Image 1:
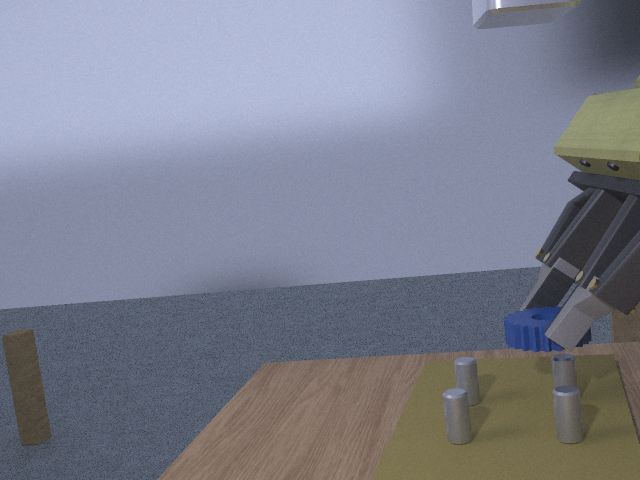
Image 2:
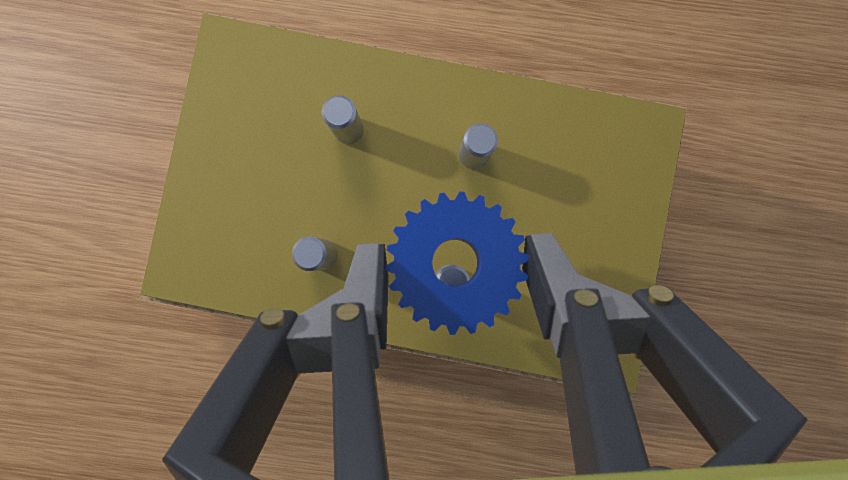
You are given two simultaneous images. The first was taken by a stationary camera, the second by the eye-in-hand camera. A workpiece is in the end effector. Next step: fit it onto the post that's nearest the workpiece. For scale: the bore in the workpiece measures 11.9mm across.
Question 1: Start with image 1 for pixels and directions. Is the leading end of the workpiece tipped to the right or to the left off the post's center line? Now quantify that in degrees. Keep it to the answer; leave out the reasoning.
0°
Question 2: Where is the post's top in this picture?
(563, 356)
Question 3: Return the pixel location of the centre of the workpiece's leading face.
(548, 340)
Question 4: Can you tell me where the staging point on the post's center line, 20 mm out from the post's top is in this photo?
(559, 309)
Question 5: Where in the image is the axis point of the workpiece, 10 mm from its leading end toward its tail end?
(546, 317)
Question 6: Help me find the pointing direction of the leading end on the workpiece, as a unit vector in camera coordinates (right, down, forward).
[0.12, 0.98, 0.13]
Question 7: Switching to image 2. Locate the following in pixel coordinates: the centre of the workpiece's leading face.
(454, 262)
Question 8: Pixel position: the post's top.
(453, 282)
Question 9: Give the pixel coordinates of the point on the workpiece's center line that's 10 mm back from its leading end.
(457, 262)
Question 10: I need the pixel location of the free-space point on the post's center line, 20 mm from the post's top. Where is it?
(458, 286)
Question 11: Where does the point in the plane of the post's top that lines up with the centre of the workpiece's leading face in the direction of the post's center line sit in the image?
(452, 262)
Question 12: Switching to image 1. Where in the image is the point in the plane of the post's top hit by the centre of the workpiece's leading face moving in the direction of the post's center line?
(549, 357)
